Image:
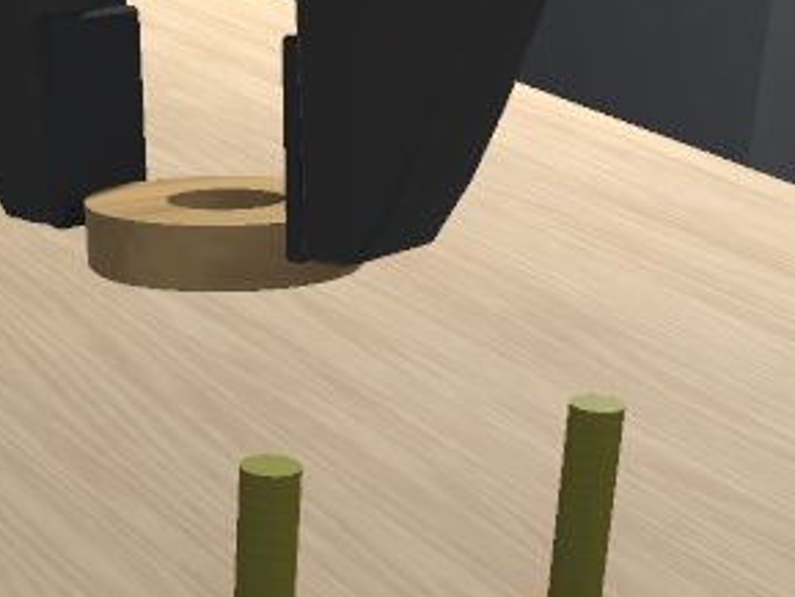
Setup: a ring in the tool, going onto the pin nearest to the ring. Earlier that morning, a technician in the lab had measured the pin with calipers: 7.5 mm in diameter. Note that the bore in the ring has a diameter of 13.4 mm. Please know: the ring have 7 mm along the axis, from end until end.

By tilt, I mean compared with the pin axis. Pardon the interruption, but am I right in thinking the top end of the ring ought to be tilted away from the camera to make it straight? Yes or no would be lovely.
No

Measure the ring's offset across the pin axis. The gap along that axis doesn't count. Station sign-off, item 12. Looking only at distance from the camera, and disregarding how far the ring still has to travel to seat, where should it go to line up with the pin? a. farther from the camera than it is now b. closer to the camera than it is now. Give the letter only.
a

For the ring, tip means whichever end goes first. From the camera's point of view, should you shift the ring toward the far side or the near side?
The far side

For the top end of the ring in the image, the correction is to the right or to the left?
right

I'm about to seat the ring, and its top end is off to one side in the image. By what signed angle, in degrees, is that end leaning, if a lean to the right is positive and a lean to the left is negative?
-3.9°
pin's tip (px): (270, 465)
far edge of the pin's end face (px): (270, 454)
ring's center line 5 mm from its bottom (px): (226, 217)
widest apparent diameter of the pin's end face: 63 px
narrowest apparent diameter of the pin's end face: 22 px
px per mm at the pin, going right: 8.4
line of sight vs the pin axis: 69.8°
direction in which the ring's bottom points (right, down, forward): [0.00, 0.91, 0.42]
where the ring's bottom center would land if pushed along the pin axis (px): (220, 468)
